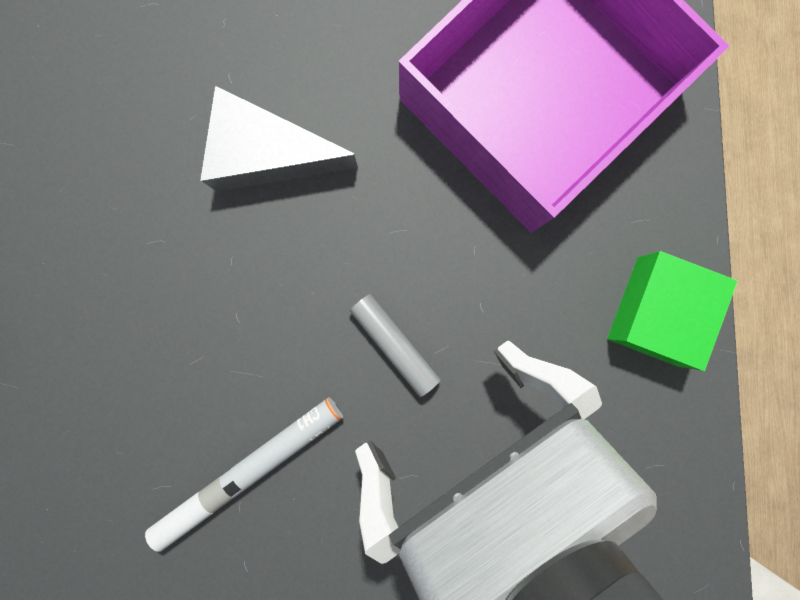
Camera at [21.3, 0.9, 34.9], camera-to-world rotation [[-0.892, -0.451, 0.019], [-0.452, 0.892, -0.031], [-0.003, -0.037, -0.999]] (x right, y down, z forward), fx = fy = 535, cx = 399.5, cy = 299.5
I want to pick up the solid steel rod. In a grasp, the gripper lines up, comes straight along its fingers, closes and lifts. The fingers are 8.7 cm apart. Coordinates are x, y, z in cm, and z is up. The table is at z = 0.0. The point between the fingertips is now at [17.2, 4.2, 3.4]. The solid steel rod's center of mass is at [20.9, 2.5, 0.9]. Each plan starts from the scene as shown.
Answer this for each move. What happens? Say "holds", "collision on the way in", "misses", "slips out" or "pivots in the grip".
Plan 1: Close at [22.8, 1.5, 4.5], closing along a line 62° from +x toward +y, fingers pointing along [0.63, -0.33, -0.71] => misses
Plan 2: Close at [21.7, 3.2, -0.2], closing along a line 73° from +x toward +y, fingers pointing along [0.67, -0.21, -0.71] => collision on the way in
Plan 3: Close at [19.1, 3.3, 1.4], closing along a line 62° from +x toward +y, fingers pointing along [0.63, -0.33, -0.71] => holds
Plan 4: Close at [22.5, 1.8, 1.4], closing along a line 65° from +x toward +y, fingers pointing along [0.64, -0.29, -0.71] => holds
